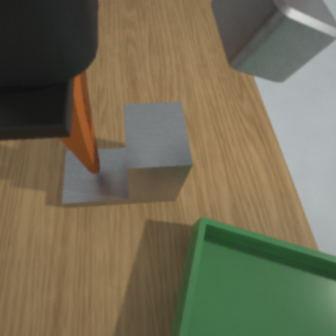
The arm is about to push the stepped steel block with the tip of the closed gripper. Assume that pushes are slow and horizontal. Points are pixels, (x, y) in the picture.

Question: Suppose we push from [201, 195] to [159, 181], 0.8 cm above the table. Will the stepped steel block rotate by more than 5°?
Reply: No
